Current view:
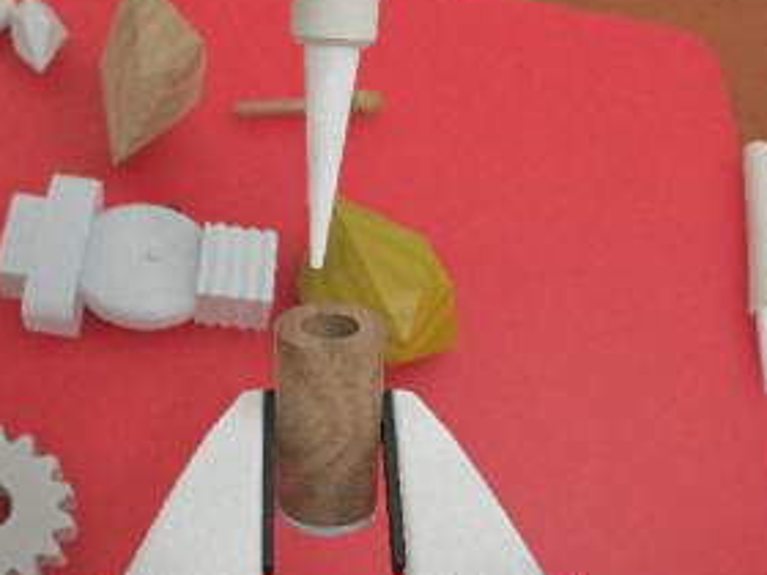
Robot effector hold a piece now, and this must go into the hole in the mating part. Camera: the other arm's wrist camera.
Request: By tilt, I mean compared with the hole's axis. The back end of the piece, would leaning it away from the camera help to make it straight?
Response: No

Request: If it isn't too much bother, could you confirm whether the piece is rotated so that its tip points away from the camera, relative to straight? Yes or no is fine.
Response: No

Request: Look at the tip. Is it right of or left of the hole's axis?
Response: left

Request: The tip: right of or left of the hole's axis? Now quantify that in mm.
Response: left, 1.9 mm

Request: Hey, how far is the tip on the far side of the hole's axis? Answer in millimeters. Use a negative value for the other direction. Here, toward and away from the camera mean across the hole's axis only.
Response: -4.5

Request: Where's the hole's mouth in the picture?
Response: [330, 325]

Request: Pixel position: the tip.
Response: [316, 266]

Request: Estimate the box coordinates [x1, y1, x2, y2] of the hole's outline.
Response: [300, 313, 359, 338]

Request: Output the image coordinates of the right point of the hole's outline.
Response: [359, 326]

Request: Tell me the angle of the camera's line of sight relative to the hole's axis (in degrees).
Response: 64°

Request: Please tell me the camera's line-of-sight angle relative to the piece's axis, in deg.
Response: 74°

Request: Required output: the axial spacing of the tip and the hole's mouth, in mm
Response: 10.5 mm

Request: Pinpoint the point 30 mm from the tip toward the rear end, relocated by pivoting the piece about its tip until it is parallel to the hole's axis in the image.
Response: [321, 28]

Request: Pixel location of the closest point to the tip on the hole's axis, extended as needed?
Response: [331, 253]

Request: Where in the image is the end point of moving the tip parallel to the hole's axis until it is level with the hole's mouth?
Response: [315, 340]

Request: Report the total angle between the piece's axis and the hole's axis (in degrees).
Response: 7°
